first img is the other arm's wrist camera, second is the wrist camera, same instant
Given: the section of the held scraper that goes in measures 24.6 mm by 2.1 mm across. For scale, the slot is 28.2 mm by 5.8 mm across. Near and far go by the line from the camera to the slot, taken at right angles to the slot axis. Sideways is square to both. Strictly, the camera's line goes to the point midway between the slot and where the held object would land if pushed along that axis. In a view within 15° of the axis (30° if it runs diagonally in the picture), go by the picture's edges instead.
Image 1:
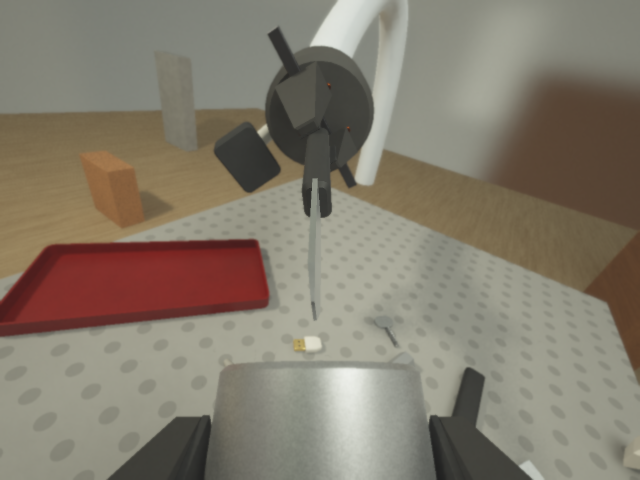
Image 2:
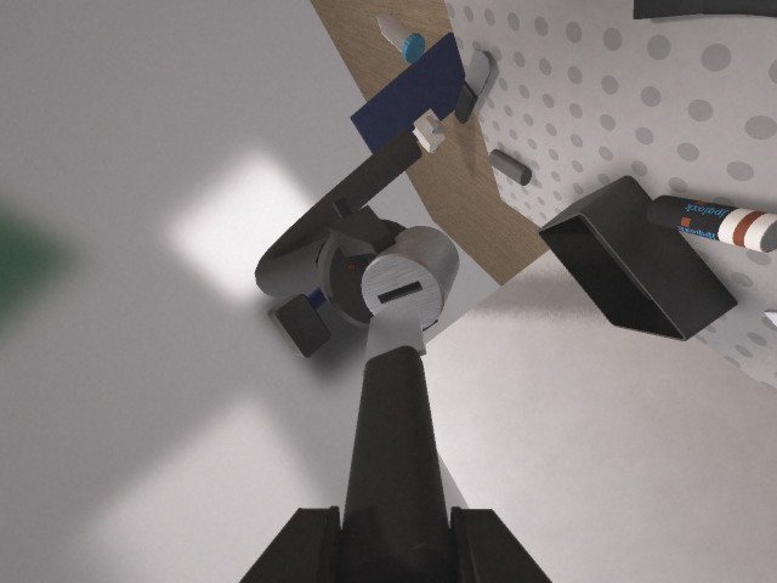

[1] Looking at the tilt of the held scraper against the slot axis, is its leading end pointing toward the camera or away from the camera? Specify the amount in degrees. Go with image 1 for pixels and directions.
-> Toward, 22°

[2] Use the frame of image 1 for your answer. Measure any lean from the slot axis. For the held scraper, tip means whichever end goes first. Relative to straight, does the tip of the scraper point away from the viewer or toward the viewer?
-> toward

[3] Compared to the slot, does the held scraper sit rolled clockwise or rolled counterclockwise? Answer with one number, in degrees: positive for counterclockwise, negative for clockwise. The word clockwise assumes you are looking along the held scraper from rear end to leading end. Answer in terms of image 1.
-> -4

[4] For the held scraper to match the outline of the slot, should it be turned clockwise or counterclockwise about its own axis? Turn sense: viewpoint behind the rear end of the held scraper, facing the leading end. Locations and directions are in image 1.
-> Counterclockwise

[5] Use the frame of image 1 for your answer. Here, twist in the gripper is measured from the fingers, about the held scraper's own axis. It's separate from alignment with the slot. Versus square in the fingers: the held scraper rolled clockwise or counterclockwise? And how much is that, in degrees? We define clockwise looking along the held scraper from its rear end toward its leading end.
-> Counterclockwise, 24°

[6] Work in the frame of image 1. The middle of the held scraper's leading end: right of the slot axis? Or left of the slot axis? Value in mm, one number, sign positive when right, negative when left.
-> 0.0

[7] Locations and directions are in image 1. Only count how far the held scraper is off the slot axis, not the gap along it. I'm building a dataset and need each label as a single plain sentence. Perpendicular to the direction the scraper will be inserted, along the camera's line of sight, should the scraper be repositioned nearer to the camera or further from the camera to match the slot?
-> It should be repositioned nearer to the camera.

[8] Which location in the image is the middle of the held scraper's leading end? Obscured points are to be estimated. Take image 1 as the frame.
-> (314, 311)

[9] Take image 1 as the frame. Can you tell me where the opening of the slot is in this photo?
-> (313, 367)

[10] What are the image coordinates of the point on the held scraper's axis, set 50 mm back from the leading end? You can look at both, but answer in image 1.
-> (316, 212)

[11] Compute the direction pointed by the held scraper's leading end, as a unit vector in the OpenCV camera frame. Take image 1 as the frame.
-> [-0.01, 0.65, -0.76]

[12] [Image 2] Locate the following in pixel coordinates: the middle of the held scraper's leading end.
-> (393, 305)

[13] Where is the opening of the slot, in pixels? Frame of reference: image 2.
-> (399, 292)

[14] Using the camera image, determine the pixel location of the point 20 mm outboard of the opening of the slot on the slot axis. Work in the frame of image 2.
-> (387, 311)

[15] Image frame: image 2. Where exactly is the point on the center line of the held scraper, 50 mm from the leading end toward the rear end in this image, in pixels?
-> (394, 353)

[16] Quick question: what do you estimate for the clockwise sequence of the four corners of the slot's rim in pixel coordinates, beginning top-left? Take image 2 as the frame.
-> (376, 295), (418, 280), (423, 289), (381, 304)

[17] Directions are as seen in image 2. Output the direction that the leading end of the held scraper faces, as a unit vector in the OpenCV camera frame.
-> [0.01, -0.33, 0.94]

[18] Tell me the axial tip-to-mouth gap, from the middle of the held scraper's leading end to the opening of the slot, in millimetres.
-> 15.0 mm

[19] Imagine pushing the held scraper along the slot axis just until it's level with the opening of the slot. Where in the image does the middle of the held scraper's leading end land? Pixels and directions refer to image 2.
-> (402, 291)

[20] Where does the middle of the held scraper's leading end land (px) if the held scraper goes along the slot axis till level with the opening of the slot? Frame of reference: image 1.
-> (313, 368)

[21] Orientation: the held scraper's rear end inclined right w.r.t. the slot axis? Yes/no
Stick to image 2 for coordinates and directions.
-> Yes
